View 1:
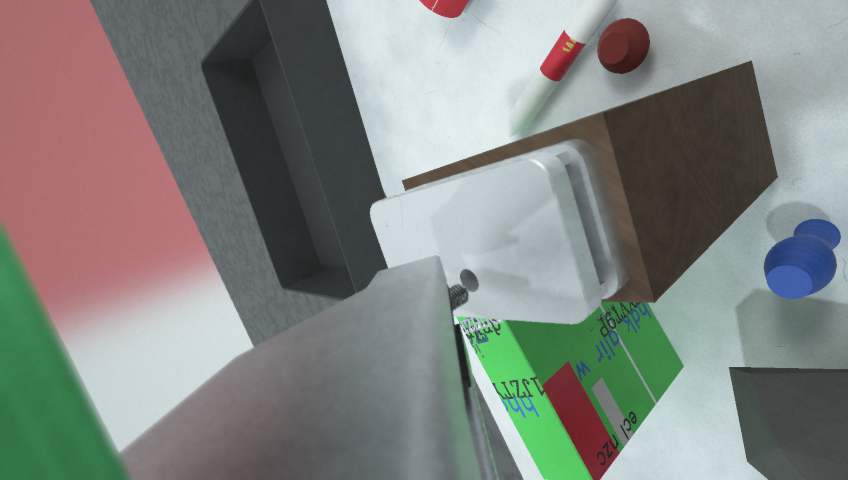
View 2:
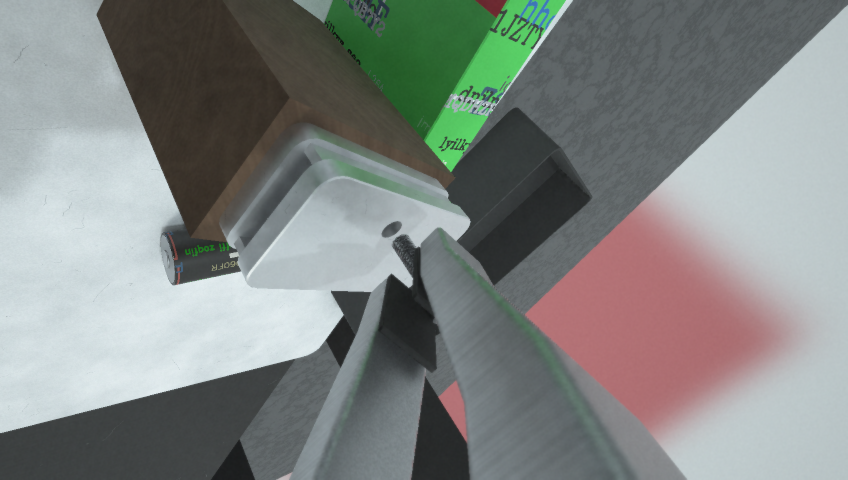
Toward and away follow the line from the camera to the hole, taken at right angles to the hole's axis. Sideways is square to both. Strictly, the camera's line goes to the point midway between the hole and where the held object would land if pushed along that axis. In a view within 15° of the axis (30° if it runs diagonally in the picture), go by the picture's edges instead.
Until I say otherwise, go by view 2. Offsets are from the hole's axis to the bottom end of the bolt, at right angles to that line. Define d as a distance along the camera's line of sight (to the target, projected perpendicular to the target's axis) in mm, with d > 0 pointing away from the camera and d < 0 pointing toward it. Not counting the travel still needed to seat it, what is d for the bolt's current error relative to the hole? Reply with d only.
-2.6
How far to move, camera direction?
2.6 mm away from the camera.
